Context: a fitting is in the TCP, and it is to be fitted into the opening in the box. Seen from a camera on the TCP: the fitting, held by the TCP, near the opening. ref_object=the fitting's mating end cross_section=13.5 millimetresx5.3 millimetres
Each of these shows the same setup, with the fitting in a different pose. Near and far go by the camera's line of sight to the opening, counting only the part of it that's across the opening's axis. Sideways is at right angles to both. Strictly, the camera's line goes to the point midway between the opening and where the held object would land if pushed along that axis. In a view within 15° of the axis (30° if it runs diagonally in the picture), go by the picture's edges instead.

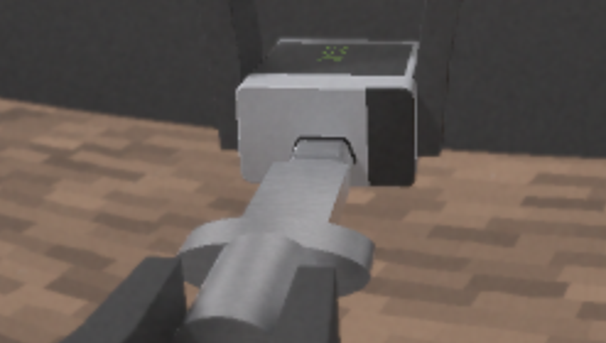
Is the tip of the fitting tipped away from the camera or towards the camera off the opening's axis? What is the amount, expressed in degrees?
0°
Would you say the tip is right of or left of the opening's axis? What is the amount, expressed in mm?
0.0 mm
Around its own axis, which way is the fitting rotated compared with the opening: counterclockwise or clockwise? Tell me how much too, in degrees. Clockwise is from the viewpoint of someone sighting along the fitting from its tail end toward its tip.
0°
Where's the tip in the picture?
(322, 151)
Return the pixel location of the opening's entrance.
(323, 150)

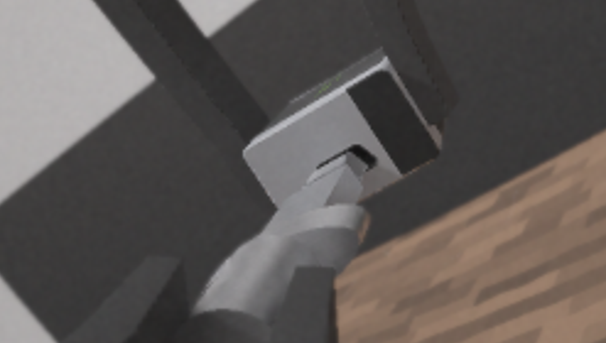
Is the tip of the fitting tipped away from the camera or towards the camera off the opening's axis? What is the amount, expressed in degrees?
0°
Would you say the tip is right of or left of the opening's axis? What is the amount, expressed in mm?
Left, 0.9 mm
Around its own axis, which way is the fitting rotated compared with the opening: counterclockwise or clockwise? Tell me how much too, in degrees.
0°
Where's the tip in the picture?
(337, 171)
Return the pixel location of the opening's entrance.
(344, 166)

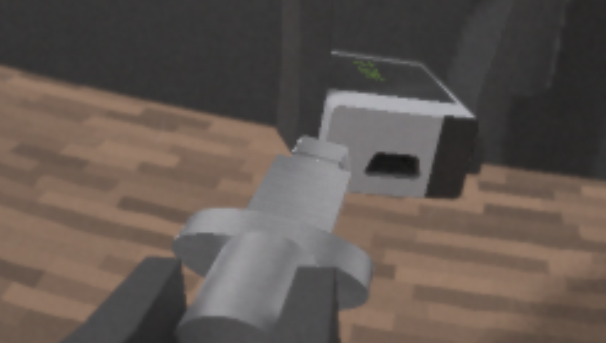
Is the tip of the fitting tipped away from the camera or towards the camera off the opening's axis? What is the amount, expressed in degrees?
Away, 15°
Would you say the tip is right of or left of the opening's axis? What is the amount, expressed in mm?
Left, 12.5 mm
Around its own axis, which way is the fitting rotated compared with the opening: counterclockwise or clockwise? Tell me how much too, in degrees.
0°
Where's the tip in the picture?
(323, 151)
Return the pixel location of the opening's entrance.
(394, 165)

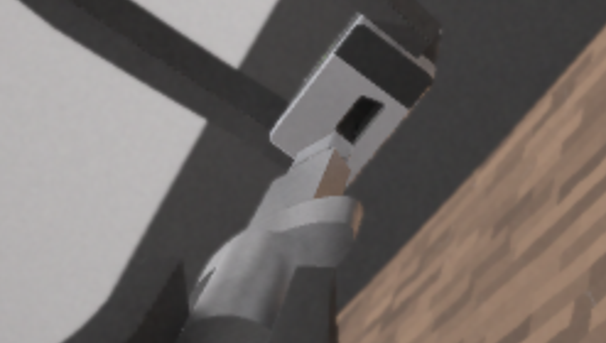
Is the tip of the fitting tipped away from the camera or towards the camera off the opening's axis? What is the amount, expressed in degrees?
Away, 2°
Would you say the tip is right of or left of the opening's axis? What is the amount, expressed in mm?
Left, 4.6 mm
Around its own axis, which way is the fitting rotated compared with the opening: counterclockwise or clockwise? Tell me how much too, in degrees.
Clockwise, 20°
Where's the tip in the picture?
(322, 151)
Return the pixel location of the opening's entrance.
(358, 119)

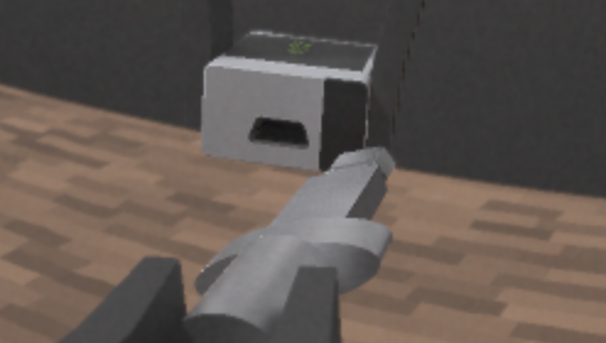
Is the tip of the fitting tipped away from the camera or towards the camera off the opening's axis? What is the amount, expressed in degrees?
Towards, 4°
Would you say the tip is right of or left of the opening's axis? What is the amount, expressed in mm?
Right, 20.3 mm
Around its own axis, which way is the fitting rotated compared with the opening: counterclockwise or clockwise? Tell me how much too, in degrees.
Counterclockwise, 21°
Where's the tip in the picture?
(364, 160)
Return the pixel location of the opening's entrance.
(279, 132)

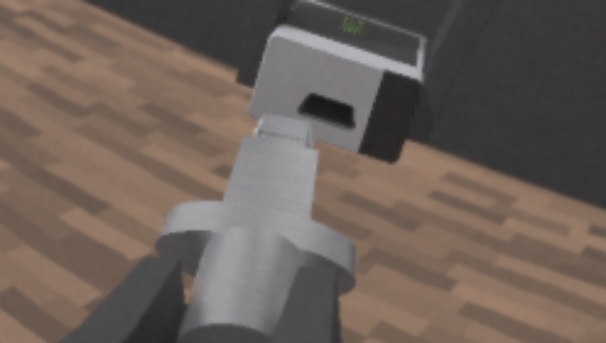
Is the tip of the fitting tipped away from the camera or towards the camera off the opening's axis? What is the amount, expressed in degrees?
Towards, 1°
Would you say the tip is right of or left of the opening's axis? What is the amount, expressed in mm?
Left, 7.6 mm
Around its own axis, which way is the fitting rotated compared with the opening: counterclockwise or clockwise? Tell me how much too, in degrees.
Counterclockwise, 6°
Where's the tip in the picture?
(285, 127)
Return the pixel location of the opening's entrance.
(328, 111)
